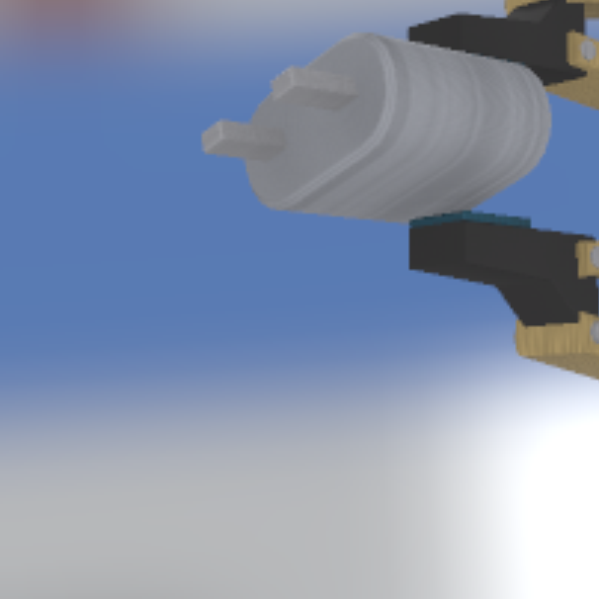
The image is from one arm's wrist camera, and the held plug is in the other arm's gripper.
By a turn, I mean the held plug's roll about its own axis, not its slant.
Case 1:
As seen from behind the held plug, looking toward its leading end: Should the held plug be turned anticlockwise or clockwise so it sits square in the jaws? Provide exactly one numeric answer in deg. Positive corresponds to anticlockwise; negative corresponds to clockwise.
18
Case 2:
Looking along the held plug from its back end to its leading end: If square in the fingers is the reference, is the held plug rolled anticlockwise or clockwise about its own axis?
clockwise
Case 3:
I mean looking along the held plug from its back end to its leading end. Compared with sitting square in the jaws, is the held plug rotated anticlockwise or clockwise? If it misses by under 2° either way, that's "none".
clockwise
